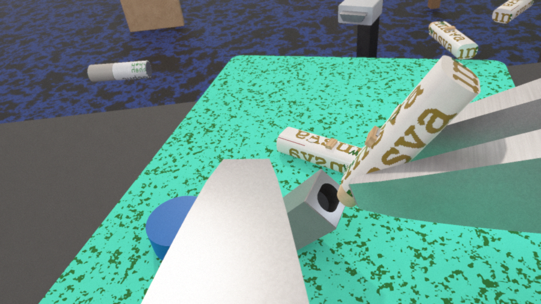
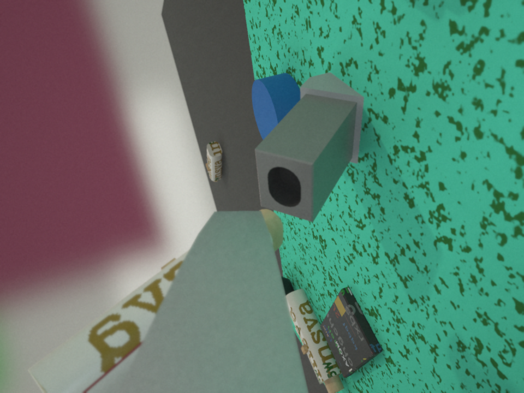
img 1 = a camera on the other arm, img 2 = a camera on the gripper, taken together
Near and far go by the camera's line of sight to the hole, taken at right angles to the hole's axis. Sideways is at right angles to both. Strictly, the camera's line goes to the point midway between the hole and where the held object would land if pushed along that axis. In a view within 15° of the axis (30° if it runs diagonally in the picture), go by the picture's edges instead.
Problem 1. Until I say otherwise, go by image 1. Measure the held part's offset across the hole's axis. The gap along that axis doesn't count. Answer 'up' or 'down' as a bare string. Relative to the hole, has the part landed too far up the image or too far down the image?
down
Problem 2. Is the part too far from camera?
No
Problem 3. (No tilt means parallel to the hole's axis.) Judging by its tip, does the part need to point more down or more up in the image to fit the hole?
up
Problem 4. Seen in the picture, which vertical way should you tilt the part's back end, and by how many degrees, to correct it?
Down, 12°
